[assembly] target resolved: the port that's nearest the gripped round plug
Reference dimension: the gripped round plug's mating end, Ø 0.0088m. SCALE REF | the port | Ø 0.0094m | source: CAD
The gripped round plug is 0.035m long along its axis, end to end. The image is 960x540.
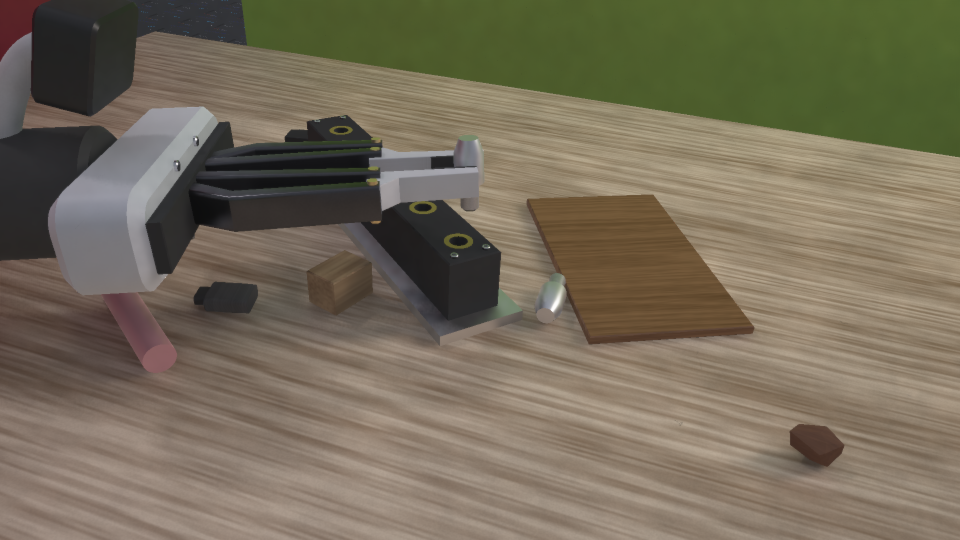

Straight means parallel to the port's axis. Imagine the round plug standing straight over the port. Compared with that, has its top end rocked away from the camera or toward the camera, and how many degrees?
Away from the camera, 5 degrees.
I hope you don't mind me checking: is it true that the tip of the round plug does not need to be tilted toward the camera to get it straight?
Yes
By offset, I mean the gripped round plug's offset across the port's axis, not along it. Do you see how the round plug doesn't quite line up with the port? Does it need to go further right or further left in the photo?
It needs to go further left.
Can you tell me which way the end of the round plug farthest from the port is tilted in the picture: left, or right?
Left
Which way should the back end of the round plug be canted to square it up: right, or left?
It should be canted right.
